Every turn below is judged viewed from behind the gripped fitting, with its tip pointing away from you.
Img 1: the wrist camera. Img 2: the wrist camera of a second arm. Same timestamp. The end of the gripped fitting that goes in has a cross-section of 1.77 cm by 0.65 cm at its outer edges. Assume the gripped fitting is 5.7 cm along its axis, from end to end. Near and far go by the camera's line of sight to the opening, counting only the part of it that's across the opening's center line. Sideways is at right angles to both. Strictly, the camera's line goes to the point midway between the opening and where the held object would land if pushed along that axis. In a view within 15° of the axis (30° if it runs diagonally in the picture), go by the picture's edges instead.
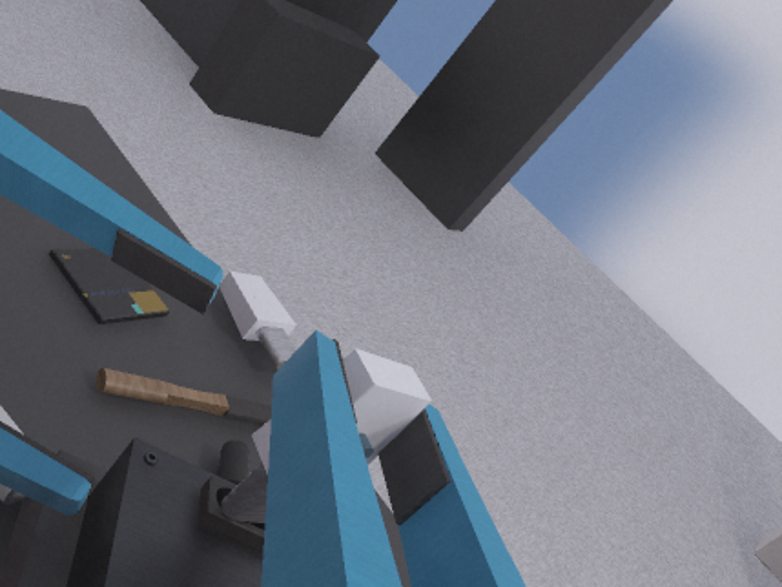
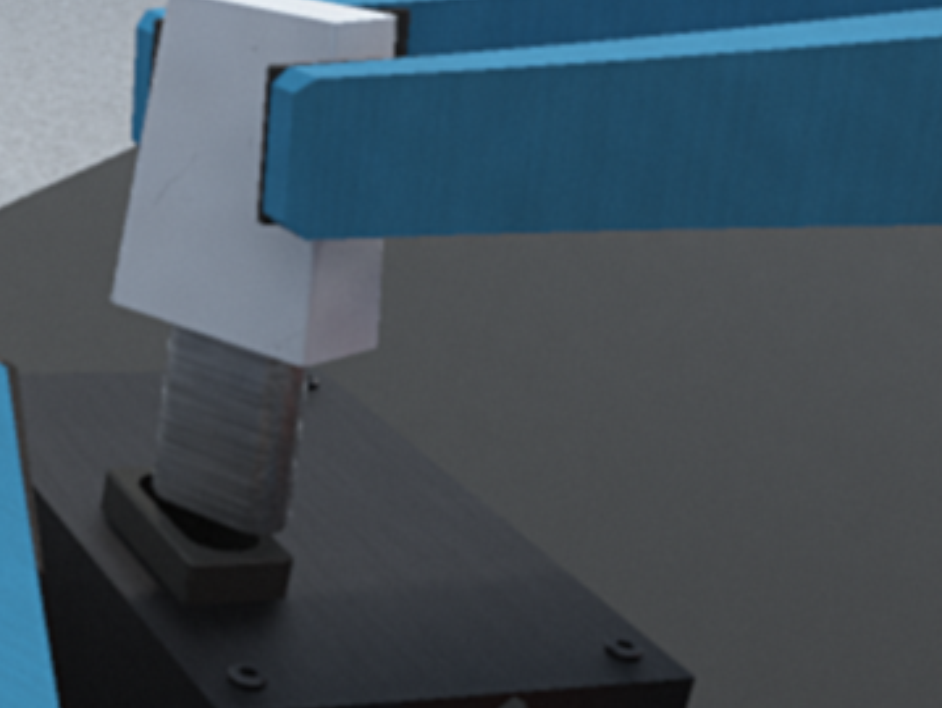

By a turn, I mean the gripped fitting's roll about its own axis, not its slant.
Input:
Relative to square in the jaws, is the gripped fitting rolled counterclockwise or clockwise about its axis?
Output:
counterclockwise
